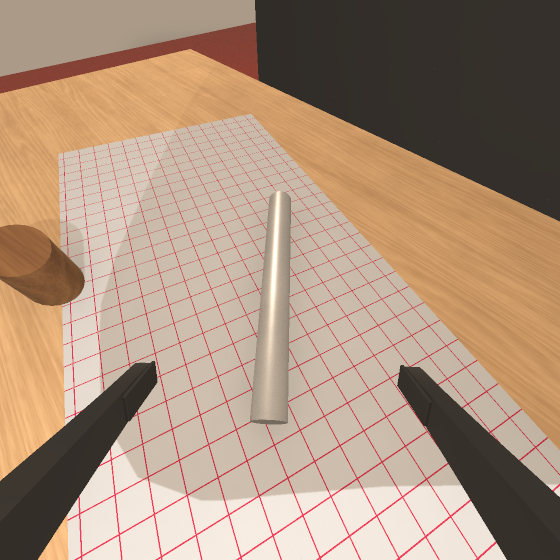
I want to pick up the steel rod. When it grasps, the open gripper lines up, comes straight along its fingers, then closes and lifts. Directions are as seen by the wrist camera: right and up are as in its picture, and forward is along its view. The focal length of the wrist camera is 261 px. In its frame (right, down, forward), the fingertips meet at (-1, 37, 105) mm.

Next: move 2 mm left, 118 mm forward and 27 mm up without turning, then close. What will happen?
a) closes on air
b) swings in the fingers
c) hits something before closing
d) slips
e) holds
e
